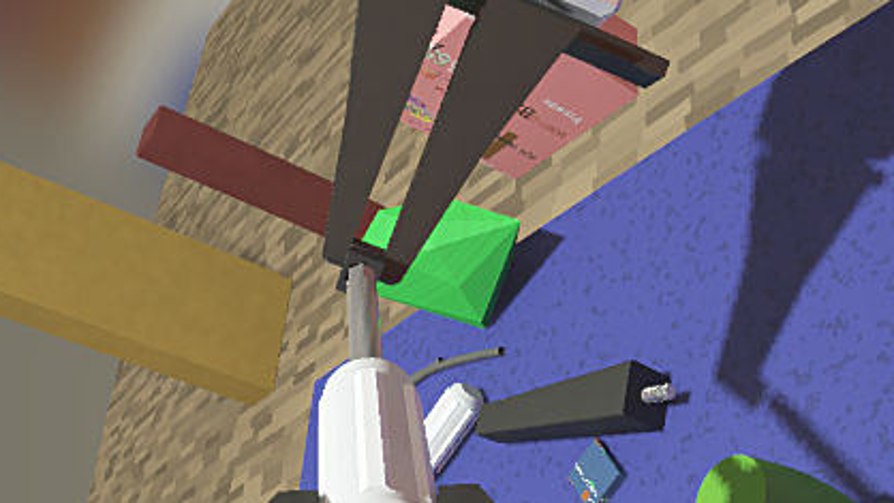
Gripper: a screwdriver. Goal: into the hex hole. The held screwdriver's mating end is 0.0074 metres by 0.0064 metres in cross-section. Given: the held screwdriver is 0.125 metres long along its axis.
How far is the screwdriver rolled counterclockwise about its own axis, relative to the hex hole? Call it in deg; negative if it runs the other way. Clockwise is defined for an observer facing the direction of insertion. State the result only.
17
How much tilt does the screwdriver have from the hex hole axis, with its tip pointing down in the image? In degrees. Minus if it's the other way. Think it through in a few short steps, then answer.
Tip at [360, 276]
50 mm back along its center line: [366, 356]
If it were straight, that would be at [352, 323]
The difference has a component of 33.3 px down in the image
At about 4.58 px/mm, that's 33.3 / 4.58 = 7.3 mm
Its back end leans asin(7.3 / 50) = 8° that way, so its tip points up in the image
So: -8
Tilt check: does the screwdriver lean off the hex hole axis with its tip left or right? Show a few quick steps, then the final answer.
Tip at [360, 276]
50 mm back along its center line: [366, 356]
If it were straight, that would be at [352, 323]
The difference has a component of 13.1 px right
At about 4.73 px/mm, that's 13.1 / 4.73 = 2.8 mm
Its back end leans asin(2.8 / 50) = 3° that way, so its tip points left
So: left
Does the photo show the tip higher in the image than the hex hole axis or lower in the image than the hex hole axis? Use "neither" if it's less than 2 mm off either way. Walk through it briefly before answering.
Tip at [360, 276], hex hole at [359, 276]
Gap along the axis ≈ 6.0 mm
Pushed straight in, it lands at [361, 271]
Its miss has a component of 5.1 px up in the image
Scale that way ≈ 3.76 px/mm
Offset = 5.1 / 3.76 = 1.4 mm
So: neither
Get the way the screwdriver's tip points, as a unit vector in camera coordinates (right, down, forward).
[-0.10, -0.47, 0.88]
